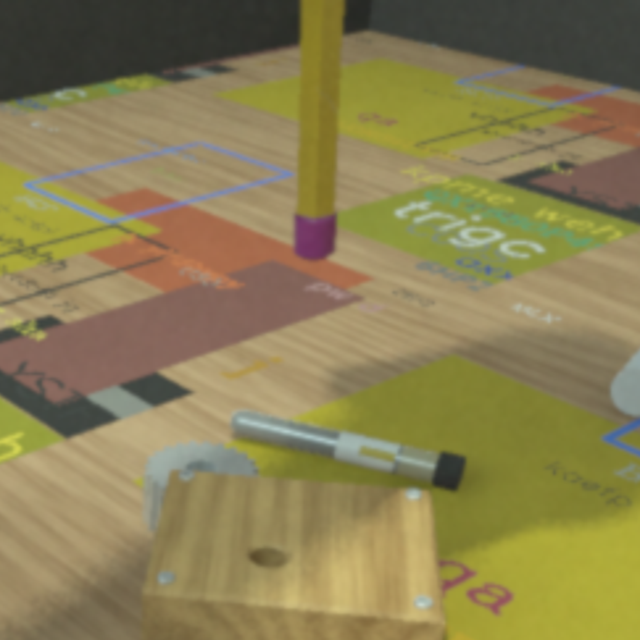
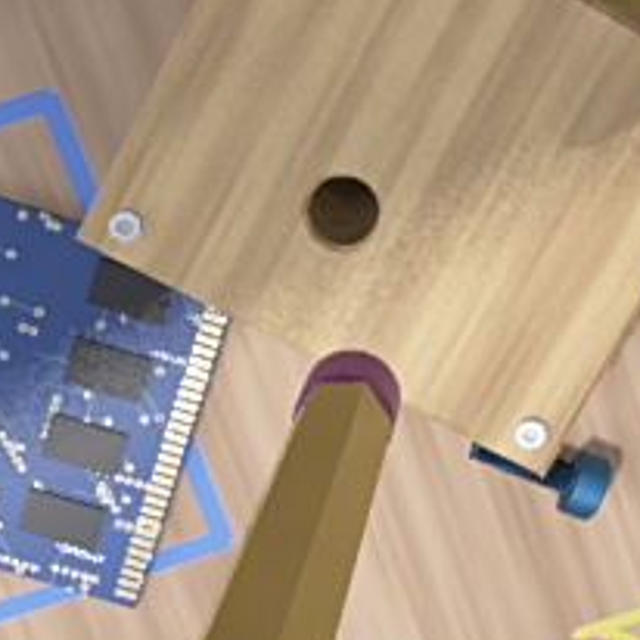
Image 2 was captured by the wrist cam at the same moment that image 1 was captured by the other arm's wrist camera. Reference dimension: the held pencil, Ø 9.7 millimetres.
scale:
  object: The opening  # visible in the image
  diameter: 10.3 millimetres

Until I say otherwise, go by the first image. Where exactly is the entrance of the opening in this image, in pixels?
(268, 555)
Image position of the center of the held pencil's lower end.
(314, 254)
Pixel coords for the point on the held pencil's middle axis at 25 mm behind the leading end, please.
(317, 146)
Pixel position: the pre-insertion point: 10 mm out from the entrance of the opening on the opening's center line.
(272, 524)
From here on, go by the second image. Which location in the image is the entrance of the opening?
(343, 211)
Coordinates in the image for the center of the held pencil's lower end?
(353, 393)
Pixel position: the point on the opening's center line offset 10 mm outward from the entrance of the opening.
(342, 226)
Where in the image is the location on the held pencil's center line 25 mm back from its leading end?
(323, 477)
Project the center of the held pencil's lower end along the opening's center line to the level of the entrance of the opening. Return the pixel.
(365, 217)
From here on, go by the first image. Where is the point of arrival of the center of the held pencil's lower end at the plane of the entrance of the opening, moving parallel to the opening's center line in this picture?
(280, 555)
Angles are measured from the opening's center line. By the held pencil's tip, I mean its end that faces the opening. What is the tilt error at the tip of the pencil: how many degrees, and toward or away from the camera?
2.2° away from the camera
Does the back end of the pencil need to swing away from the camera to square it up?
Yes
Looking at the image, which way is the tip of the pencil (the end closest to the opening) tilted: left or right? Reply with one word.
right
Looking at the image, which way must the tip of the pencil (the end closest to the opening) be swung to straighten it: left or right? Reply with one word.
left
